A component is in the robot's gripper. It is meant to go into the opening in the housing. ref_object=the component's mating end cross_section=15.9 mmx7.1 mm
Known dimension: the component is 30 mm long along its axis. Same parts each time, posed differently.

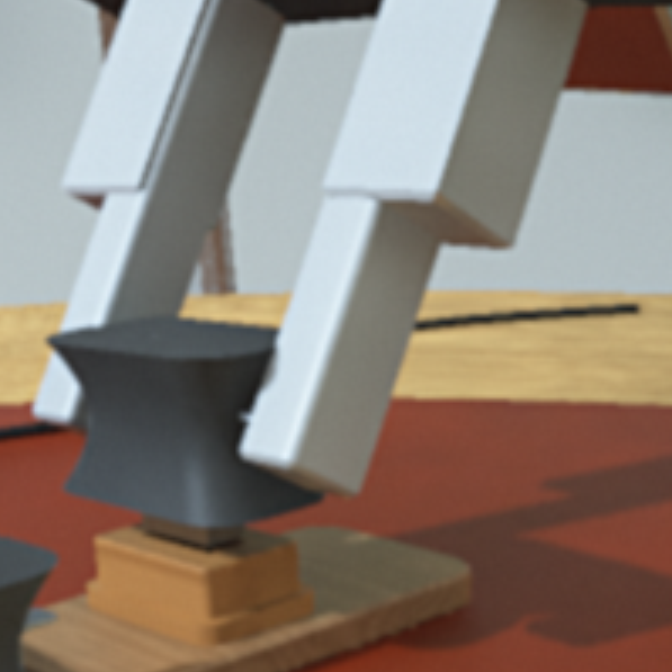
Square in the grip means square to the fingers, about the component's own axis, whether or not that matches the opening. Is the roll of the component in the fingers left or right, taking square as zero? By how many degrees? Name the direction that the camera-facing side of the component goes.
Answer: 0°

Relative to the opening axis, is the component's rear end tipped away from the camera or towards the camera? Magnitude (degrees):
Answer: 0°

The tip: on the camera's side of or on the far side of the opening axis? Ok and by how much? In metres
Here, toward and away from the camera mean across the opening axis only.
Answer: 0.0000 m
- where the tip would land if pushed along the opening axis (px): (193, 538)

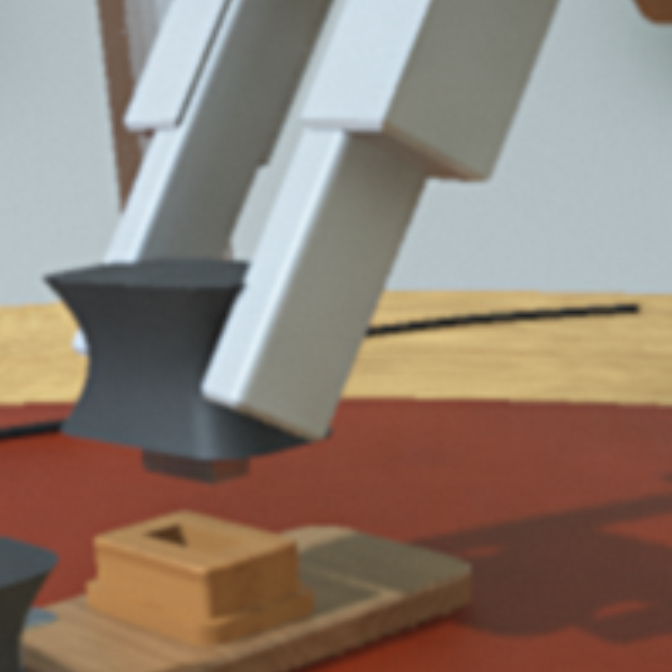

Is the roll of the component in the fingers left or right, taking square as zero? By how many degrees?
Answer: 18° right

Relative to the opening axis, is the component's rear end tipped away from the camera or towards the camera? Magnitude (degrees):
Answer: 0°

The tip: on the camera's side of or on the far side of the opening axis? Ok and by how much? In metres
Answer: 0.0016 m to the camera's side
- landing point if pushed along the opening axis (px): (201, 540)
